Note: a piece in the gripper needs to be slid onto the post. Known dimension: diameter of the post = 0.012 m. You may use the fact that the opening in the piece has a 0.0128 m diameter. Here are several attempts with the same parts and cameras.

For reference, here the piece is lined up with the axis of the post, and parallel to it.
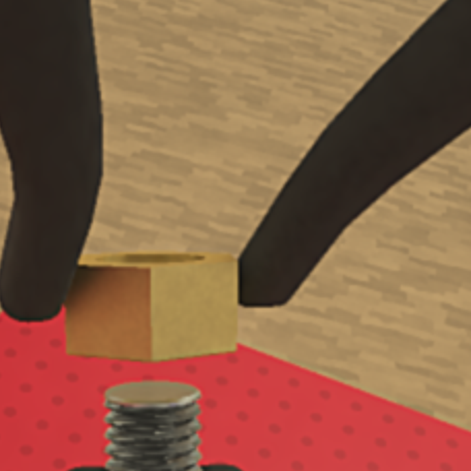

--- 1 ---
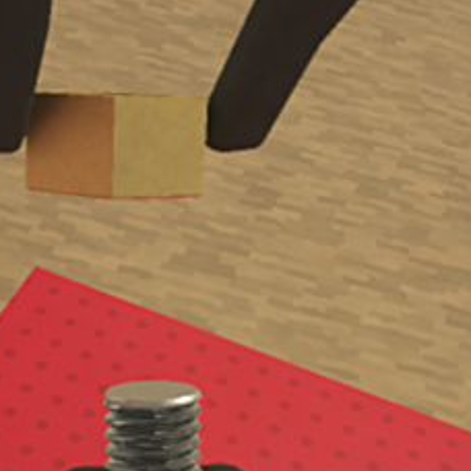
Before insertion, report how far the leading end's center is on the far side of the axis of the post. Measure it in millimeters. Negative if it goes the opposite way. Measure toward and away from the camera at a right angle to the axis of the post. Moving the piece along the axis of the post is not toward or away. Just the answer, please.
1.6

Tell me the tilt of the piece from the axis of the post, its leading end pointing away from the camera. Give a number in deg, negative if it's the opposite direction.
5

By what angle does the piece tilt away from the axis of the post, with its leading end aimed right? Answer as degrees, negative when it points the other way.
-3

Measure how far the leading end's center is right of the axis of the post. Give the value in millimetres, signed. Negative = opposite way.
-3.8

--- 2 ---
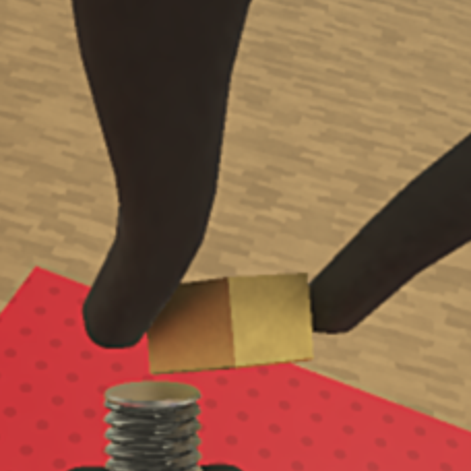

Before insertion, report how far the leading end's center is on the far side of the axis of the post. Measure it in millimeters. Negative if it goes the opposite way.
4.0

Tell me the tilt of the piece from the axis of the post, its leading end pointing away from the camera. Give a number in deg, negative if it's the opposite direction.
-10

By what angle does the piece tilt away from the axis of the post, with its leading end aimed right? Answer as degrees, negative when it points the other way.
5

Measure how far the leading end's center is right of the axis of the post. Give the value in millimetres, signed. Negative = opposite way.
9.3

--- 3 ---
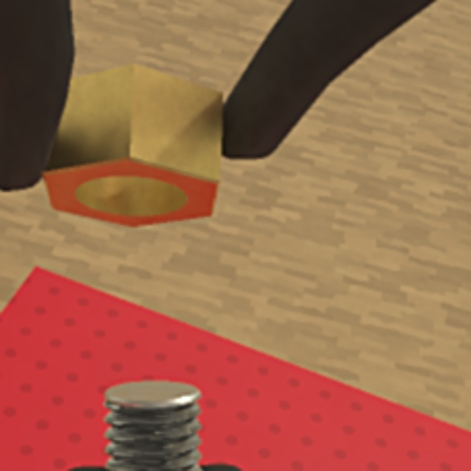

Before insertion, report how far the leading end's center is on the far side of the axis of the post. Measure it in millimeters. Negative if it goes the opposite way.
-0.2

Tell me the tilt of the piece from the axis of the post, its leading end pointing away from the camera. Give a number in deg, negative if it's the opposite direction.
-21

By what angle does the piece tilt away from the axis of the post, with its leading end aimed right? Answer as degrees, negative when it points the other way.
-3

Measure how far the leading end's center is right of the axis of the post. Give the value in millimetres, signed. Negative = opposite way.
-2.0

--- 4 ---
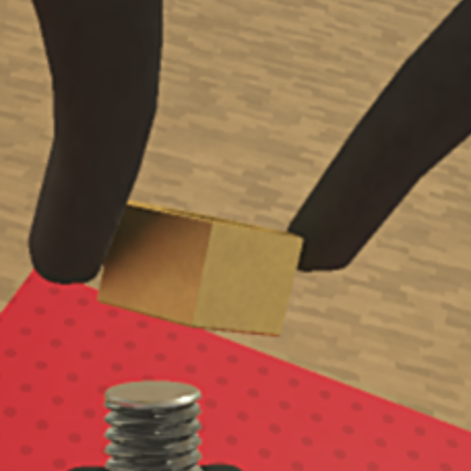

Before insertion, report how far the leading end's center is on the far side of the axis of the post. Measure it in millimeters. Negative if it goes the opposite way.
-8.8

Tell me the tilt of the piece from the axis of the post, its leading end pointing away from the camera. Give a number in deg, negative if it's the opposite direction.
0

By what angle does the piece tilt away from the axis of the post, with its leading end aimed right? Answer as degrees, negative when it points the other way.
-12

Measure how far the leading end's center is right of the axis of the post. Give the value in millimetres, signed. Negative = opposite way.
4.0

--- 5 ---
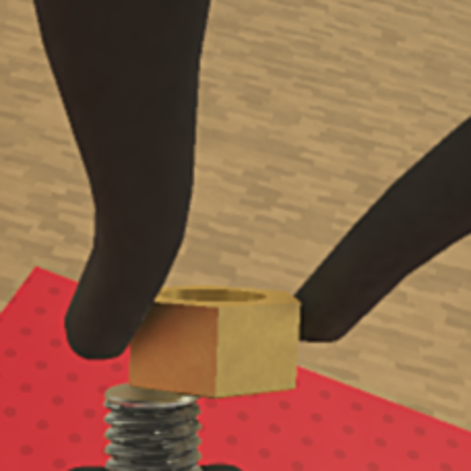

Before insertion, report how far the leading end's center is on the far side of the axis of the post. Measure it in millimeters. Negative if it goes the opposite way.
1.9

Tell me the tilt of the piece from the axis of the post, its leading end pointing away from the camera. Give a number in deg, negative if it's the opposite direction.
0

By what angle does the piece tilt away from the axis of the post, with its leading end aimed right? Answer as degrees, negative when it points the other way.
-2

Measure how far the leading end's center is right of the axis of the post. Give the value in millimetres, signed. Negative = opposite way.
6.9
